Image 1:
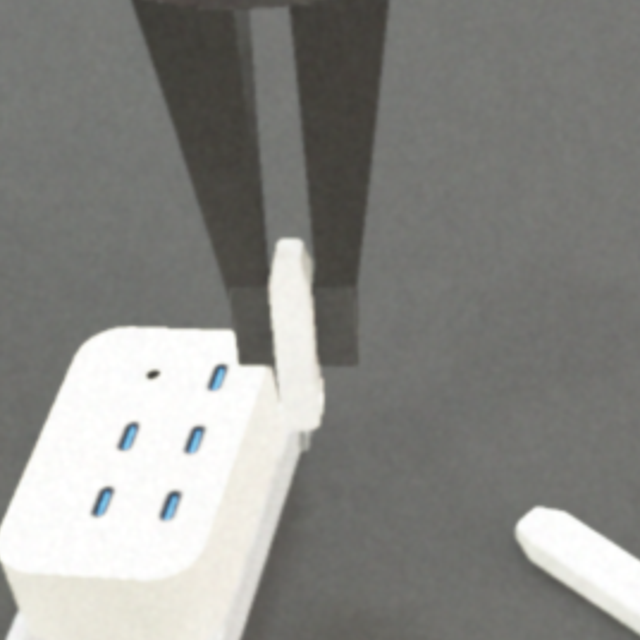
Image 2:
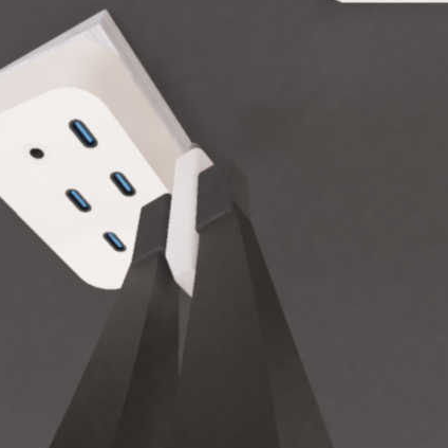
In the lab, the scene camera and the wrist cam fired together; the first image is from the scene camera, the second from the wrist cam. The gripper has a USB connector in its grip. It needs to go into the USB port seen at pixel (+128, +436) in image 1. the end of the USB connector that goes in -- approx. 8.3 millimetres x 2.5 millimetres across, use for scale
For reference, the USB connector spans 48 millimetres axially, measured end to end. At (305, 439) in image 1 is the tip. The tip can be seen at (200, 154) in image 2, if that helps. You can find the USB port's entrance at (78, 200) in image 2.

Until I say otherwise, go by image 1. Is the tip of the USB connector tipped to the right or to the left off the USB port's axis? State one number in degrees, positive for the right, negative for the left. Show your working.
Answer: Tip at (305, 439)
30 mm back along its center line: (295, 325)
If it were straight, that would be at (281, 336)
The difference has a component of 16.4 px to the right
At about 4.85 px/mm, that's 16.4 / 4.85 = 3.4 mm
Its rear end leans asin(3.4 / 30) = 7° that way, so its tip points to the left
=> -7

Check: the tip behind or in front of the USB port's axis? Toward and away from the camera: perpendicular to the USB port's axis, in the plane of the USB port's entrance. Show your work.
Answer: Image 1: tip at (305, 439), USB port at (128, 436)
Image 2: tip at (200, 154), USB port at (78, 200)
Let g be the gap along the axis, d the offset away from image 1's camera, and s the offset to the right in image 1
s ≈ 36.7 mm
In image 1 it looks -11.5 mm out along the axis: 0.74 g + 0.67 d - 0.03 s = -11.5
In image 2 it looks 27.7 mm across the axis (right is positive): -0.94 d + 0.35 s = 27.7
Solving: g = 0.3 mm, d = -15.8 mm
=> in front

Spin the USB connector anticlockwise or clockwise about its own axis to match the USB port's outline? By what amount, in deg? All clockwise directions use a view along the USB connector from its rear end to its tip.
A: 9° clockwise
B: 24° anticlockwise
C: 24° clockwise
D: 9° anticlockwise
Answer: A

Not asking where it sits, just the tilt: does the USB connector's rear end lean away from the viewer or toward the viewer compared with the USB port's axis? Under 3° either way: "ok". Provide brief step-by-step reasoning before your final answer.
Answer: Tip at (305, 439)
30 mm back along its center line: (295, 325)
If it were straight, that would be at (281, 336)
The difference has a component of 8.4 px away from the viewer
At about 3.17 px/mm, that's 8.4 / 3.17 = 2.6 mm
Its rear end leans asin(2.6 / 30) = 5° that way, so its tip points toward the viewer
=> away
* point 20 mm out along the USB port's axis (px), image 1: (108, 369)
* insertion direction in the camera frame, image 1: [0.13, 0.72, 0.68]
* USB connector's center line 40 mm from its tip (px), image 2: (195, 255)
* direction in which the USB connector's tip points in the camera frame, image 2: [0.05, -0.57, 0.82]
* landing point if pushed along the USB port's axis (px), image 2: (200, 152)
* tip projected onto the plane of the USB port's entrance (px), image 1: (305, 441)

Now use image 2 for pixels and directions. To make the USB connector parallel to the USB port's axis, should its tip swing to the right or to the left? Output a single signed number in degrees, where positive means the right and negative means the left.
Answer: -2

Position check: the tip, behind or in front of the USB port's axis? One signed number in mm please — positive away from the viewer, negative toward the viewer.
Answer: -25.1
